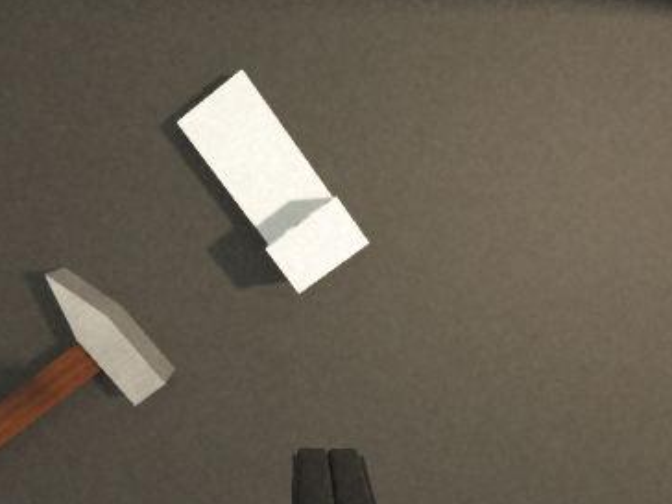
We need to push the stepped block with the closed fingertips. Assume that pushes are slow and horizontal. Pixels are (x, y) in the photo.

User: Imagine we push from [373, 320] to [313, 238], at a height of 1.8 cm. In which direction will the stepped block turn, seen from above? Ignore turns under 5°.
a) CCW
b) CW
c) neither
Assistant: c
